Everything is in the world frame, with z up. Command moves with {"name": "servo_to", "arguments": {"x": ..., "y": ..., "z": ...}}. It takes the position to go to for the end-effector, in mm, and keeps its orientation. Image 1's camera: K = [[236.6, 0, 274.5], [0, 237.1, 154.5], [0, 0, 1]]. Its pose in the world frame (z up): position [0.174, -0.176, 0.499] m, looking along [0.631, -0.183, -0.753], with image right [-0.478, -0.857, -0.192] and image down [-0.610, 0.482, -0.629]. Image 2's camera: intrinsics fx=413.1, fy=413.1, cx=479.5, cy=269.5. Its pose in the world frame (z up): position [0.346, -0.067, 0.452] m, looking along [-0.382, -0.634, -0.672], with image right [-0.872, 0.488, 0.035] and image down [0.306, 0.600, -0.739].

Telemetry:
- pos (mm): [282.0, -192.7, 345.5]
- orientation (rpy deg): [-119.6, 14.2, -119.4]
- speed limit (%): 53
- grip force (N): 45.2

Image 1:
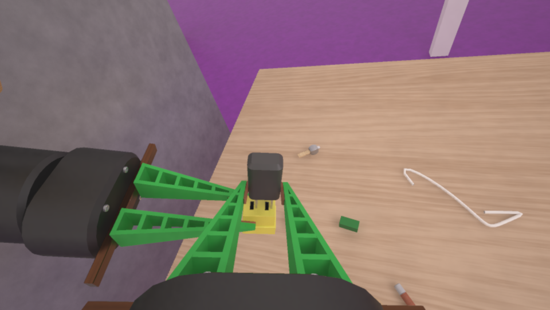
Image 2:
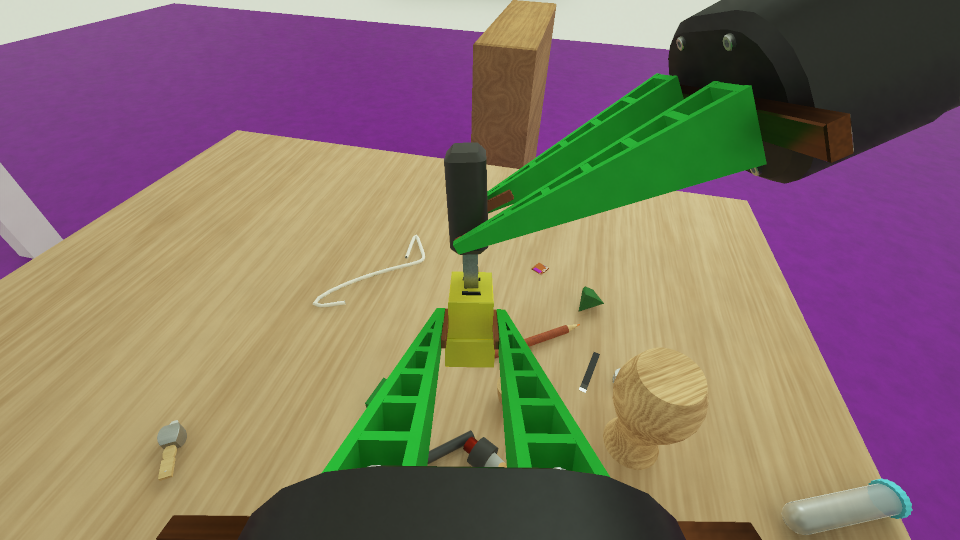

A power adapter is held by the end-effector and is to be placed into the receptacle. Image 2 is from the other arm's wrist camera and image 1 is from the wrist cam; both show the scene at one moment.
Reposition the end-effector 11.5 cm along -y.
{"name": "servo_to", "arguments": {"x": 282.0, "y": -307.7, "z": 345.5}}
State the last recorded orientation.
[-119.6, 14.2, -119.4]
